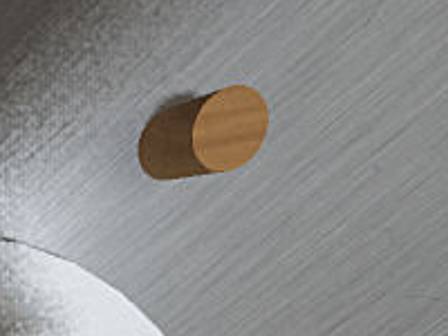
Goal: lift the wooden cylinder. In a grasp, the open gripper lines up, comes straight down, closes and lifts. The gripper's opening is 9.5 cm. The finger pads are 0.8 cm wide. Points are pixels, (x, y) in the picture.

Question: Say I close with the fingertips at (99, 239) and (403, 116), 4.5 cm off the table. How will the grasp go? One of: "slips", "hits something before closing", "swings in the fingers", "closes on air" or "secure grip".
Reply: closes on air
